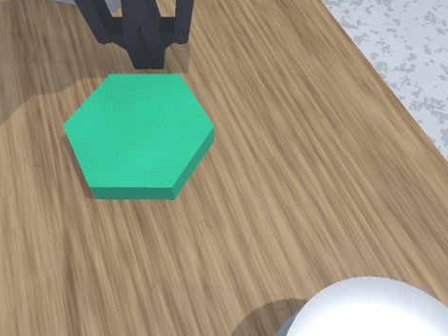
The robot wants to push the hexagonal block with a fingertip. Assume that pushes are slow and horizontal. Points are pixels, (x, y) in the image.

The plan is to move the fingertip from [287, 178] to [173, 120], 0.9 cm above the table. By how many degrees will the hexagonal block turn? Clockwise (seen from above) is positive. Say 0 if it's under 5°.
-24
